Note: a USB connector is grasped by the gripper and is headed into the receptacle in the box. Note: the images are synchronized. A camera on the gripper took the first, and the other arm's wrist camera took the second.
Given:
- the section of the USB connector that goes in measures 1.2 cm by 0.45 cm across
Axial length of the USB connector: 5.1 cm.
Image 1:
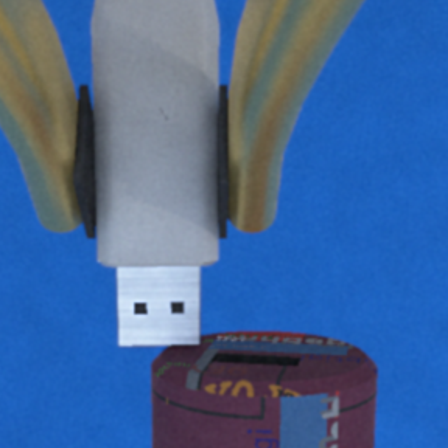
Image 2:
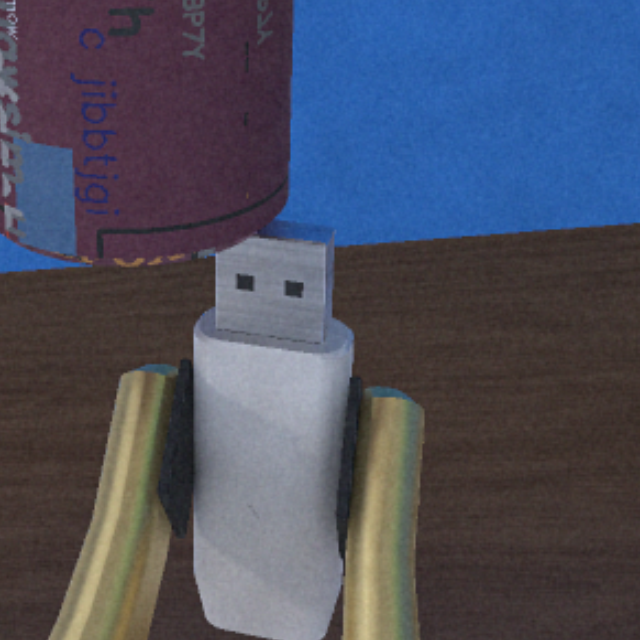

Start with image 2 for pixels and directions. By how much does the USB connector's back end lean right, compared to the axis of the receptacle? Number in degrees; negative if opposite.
0
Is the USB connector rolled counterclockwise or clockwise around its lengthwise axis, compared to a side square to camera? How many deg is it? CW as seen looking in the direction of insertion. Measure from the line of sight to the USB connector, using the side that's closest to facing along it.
counterclockwise, 13 degrees
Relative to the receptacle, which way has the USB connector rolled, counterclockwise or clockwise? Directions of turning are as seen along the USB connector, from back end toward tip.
counterclockwise
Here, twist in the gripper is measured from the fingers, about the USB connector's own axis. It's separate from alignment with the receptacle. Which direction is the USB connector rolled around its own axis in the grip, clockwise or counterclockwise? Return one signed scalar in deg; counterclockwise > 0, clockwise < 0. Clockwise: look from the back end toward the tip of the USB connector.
+5
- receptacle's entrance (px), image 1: (256, 359)
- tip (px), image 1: (158, 342)
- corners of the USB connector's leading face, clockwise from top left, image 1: (118, 340), (198, 338), (200, 345), (118, 347)
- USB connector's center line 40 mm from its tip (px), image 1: (155, 61)
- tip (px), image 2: (275, 227)
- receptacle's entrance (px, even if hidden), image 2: (136, 217)
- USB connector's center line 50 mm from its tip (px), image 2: (267, 608)
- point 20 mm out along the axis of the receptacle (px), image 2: (139, 382)
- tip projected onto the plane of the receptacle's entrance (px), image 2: (275, 213)
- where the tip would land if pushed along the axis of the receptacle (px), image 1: (159, 353)
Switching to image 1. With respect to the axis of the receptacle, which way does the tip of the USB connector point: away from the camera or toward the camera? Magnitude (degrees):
0 degrees
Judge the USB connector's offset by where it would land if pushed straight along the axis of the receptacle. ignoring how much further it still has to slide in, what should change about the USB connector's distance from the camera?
make it closer
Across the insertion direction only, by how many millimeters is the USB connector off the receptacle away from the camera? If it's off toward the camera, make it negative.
+3.6 mm
